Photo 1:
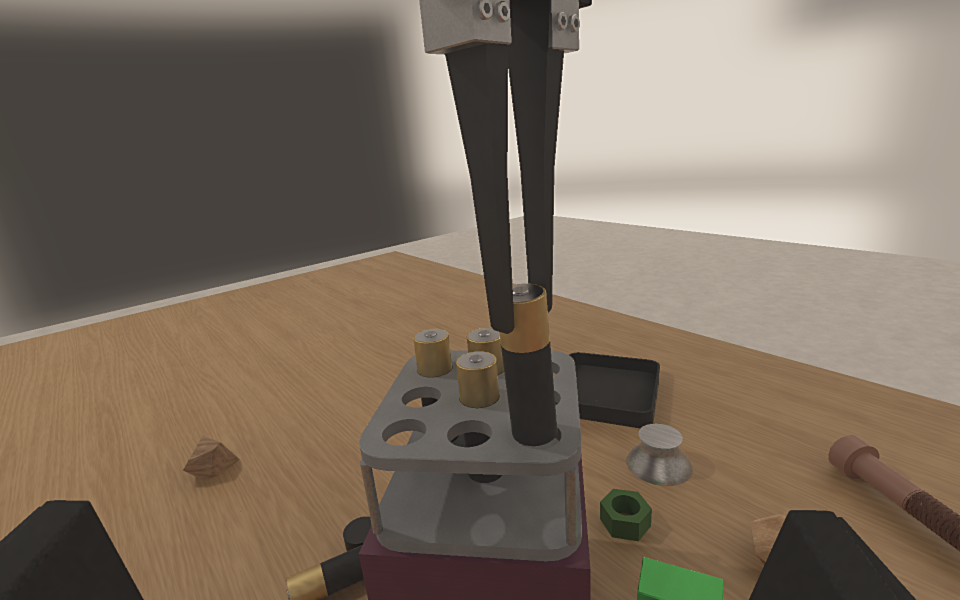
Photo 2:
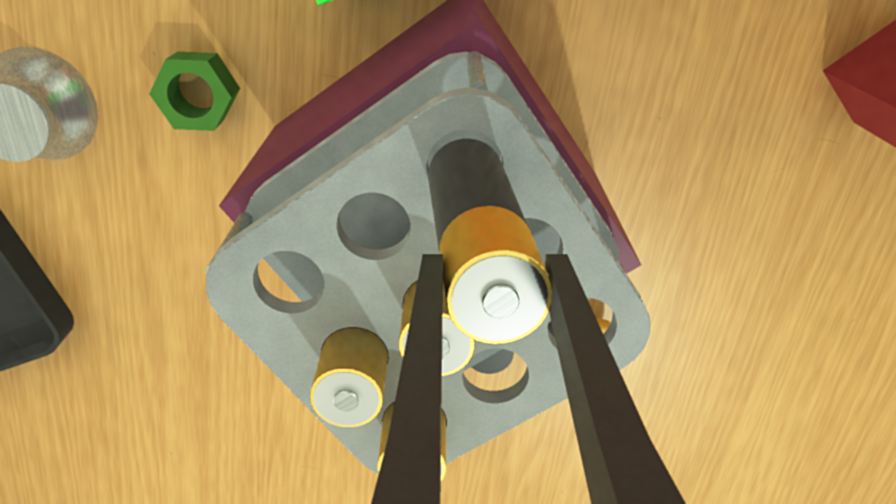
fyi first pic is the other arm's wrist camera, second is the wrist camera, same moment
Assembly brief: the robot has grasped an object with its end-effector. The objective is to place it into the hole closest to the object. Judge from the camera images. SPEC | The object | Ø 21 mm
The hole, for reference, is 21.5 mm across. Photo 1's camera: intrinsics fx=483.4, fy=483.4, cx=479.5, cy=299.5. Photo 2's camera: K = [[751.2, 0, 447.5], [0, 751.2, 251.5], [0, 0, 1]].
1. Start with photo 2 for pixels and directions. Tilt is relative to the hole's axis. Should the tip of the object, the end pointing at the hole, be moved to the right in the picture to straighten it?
Yes
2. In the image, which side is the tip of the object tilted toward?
Left
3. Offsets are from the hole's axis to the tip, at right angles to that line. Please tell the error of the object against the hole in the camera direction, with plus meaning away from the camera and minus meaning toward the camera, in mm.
+2 mm
